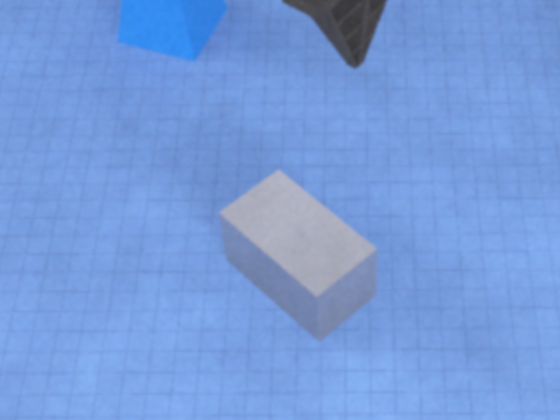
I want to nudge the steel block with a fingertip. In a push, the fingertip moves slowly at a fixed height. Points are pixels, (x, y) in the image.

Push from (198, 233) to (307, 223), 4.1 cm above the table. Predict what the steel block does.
It slides, and turns clockwise by about 35° (seen from above).
